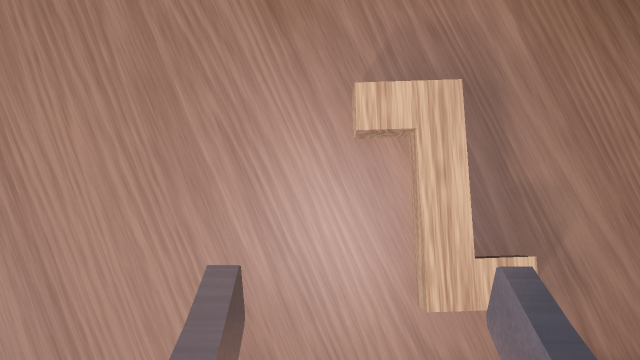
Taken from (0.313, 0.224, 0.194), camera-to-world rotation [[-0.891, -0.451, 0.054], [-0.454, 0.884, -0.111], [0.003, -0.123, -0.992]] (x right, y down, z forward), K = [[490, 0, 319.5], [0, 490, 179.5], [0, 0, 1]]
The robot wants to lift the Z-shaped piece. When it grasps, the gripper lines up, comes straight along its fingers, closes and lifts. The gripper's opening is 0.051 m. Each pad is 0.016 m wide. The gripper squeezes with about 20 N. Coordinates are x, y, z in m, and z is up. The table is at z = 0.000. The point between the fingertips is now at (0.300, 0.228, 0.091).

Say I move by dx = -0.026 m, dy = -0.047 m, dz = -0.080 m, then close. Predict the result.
It's held firmly, and lifts cleanly.
